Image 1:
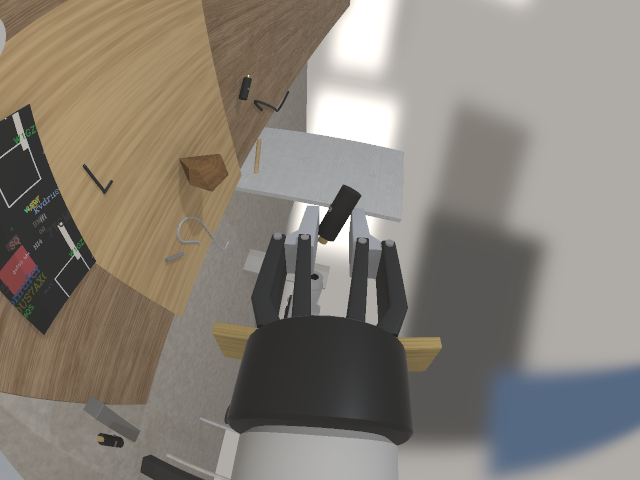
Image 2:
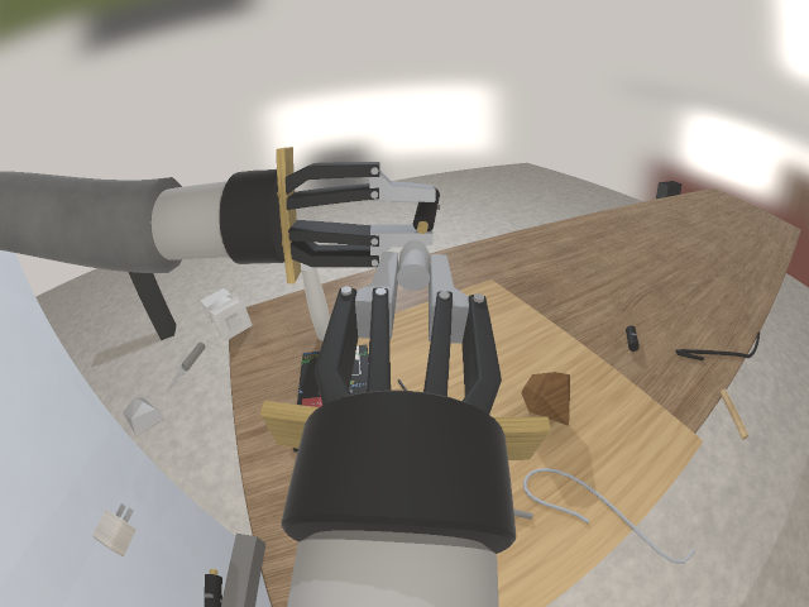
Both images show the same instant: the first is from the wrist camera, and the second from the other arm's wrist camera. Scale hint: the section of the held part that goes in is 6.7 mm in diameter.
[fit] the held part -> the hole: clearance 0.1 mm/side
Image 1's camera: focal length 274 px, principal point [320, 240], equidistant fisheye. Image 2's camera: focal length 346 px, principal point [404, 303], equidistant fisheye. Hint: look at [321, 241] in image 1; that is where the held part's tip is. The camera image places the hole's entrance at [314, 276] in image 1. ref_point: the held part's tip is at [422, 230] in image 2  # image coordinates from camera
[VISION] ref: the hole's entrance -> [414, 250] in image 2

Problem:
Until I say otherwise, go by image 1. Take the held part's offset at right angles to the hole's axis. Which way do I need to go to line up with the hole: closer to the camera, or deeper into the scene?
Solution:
Closer to the camera.
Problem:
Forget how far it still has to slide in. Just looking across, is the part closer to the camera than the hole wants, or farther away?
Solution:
farther away
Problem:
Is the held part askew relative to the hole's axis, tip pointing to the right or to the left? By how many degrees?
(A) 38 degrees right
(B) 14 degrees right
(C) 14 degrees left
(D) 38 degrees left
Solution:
C
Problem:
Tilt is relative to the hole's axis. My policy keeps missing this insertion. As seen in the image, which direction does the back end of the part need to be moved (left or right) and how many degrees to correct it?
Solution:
Left, 14 degrees
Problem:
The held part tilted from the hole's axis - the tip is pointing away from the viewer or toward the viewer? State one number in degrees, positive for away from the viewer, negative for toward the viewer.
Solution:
-9
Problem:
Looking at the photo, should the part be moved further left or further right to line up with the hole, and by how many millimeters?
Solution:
Further right, 1 mm
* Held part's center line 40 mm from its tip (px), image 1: [351, 192]
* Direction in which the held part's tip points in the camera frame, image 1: [-0.47, 0.80, 0.38]
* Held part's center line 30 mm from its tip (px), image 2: [428, 203]
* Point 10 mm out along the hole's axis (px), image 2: [415, 242]
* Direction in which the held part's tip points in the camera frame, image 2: [-0.19, 0.79, -0.58]
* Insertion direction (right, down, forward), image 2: [-0.05, 0.63, -0.77]
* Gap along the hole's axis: 28 mm
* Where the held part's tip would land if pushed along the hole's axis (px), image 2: [421, 252]
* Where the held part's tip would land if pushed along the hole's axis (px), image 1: [313, 272]
